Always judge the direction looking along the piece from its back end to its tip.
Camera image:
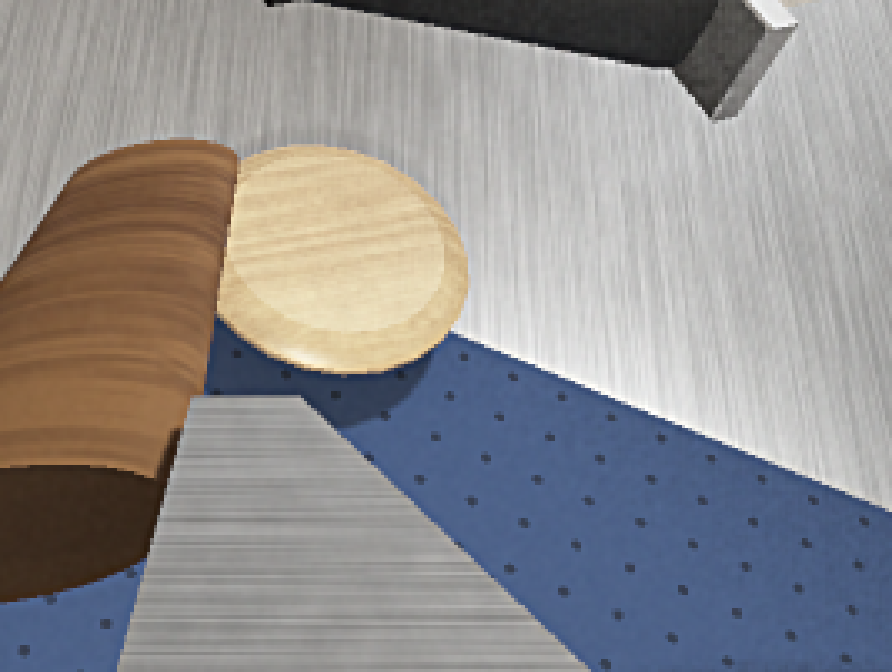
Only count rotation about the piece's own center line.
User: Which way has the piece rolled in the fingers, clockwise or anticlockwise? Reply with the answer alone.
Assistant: anticlockwise
